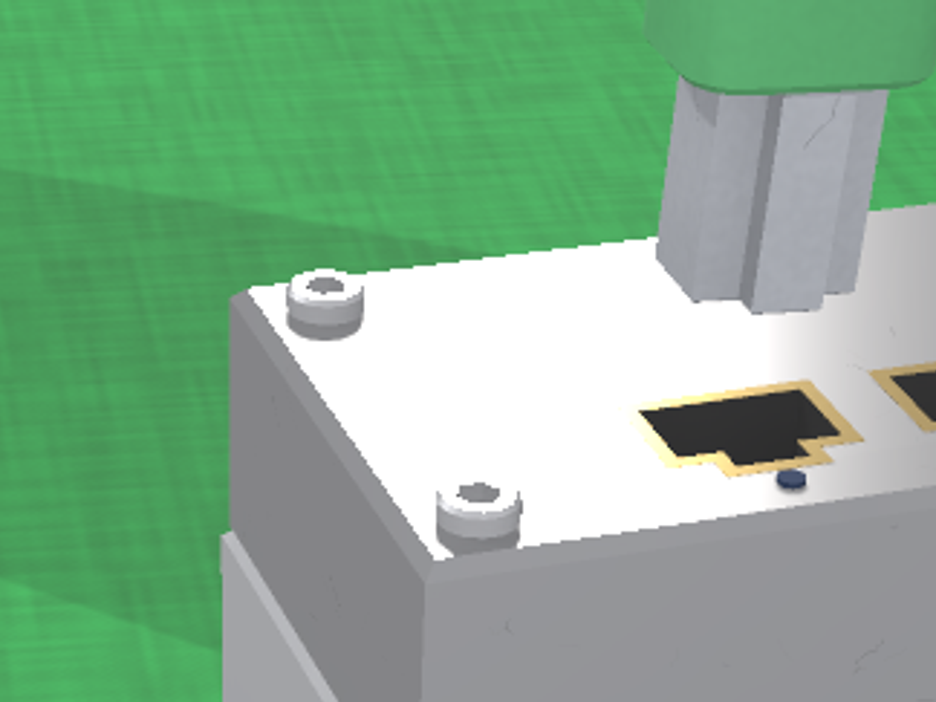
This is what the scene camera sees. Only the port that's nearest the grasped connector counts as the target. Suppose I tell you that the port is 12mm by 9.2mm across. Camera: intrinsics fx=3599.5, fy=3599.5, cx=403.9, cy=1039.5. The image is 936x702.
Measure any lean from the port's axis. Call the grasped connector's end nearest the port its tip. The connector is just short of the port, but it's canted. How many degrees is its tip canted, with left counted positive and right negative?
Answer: +3°
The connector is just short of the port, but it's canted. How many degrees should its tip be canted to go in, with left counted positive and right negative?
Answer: -3°
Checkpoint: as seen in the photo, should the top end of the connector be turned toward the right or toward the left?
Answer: left
